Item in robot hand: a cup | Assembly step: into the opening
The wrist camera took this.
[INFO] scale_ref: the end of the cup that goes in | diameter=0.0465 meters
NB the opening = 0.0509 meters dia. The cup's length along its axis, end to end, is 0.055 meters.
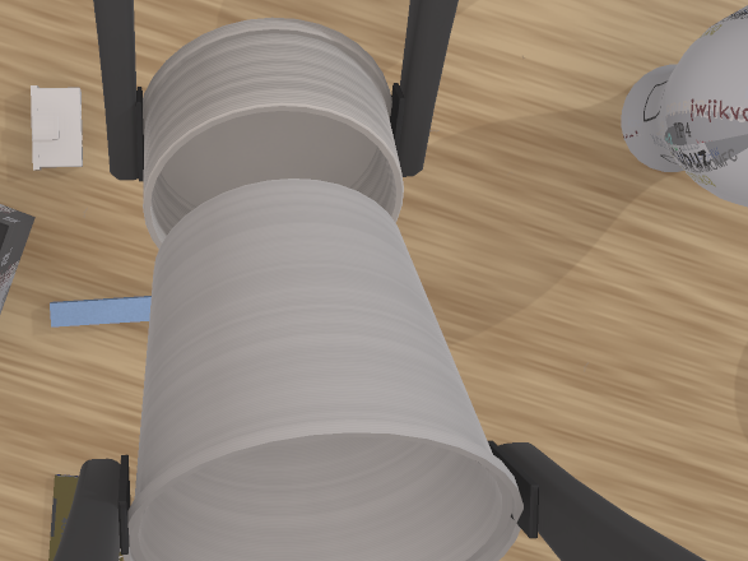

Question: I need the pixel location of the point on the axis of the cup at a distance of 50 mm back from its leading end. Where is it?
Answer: [315, 511]

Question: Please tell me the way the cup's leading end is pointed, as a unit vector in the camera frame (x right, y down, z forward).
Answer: [-0.03, -0.74, 0.67]

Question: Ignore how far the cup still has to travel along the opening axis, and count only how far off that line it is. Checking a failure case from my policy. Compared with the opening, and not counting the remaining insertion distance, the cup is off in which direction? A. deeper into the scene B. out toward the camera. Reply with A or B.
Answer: B

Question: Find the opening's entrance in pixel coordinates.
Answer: [272, 207]

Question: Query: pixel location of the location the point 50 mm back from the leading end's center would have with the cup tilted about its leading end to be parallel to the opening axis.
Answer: [302, 512]

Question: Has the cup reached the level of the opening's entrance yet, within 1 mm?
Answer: No

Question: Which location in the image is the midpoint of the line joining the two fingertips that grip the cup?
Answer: [307, 471]

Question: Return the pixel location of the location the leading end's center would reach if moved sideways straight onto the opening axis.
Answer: [281, 300]

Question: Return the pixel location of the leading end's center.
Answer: [278, 271]

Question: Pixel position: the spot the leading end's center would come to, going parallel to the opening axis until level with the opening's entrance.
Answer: [268, 179]

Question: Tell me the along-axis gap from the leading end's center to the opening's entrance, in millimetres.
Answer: 25.4 mm

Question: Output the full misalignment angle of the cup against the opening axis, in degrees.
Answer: 2°
